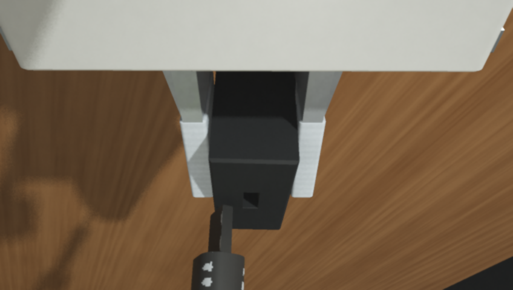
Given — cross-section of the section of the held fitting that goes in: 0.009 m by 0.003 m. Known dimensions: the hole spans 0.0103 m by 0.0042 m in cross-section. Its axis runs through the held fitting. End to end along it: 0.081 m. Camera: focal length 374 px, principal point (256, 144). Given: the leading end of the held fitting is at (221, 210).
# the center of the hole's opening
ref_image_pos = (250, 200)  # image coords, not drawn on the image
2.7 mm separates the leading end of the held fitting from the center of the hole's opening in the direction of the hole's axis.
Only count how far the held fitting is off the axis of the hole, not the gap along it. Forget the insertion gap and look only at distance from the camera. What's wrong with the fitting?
Too far from the camera.
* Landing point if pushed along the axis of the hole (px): (221, 201)
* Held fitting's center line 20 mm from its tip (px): (217, 286)
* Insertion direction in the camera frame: [0.01, -0.84, 0.54]
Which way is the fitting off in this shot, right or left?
It's off to the left.
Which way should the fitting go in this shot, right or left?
It should go right.
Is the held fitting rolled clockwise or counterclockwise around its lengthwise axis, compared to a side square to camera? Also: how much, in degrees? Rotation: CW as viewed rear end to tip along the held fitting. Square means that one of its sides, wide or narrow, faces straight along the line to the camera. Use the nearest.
Clockwise, 21.8 degrees
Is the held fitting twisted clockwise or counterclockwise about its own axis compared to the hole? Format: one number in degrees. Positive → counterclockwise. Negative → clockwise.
-24.9
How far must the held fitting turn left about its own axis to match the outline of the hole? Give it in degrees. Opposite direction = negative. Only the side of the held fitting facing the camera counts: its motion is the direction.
24.9
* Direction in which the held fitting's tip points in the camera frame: [0.00, -0.85, 0.53]
